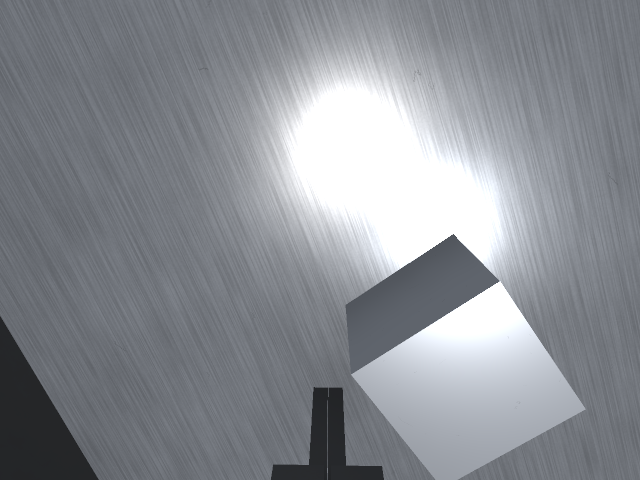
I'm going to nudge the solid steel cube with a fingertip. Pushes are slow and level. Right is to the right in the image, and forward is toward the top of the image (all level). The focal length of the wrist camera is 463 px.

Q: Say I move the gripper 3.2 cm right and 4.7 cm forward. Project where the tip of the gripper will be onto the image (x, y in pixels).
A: (409, 304)

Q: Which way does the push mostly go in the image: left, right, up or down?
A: up

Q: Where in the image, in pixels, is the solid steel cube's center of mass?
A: (448, 349)

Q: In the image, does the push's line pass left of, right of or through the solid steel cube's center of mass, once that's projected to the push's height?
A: Left of it

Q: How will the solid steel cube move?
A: It slides, and turns clockwise by about 40° (seen from above).

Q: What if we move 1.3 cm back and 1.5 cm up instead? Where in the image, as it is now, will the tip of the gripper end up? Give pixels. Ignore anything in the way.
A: (327, 456)
